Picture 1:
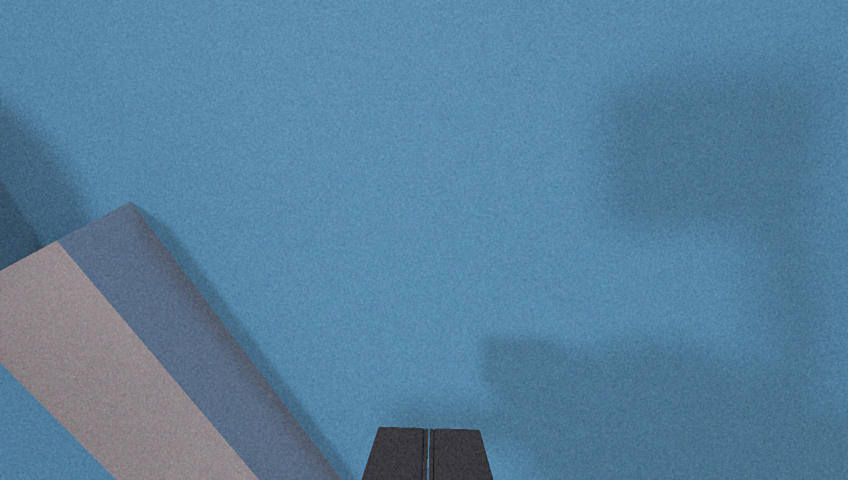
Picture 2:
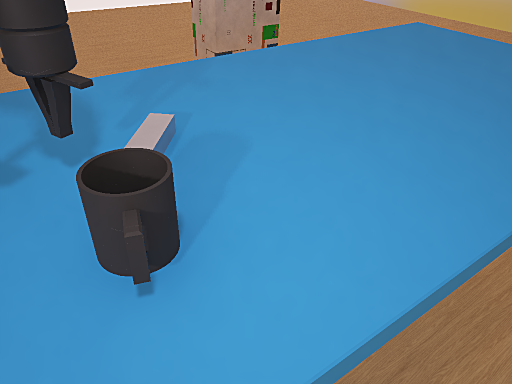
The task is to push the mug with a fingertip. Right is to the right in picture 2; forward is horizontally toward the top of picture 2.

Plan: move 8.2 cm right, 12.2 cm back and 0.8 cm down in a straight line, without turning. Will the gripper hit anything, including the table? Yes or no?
Yes
